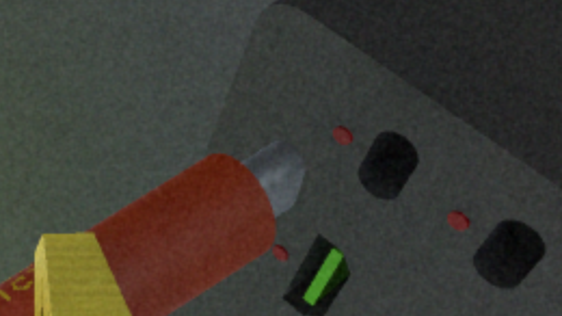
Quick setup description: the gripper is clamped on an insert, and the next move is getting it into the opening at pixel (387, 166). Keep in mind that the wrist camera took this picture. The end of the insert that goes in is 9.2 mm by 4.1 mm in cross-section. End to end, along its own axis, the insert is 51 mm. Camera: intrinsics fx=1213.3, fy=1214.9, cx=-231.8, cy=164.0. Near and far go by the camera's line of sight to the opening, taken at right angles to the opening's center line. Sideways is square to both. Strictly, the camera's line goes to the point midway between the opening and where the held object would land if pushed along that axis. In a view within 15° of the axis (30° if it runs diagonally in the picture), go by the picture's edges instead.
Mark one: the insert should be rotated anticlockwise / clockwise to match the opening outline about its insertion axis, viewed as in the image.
clockwise
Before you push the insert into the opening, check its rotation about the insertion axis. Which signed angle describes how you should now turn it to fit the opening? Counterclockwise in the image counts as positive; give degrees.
-3°
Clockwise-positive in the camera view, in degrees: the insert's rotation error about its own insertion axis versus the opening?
-3°
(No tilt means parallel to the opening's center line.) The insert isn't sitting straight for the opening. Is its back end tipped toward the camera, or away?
Away
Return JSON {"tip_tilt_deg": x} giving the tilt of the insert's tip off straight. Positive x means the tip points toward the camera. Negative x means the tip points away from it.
{"tip_tilt_deg": 6}
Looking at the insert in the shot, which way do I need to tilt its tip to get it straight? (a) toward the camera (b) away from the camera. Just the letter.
b
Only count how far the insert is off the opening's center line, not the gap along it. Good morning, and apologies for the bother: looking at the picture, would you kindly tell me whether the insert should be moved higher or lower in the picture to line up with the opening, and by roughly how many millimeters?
Lower, by 5.4 mm
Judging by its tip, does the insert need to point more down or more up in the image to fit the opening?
up
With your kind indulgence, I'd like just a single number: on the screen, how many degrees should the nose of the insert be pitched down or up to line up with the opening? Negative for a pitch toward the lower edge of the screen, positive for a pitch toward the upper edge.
+6°
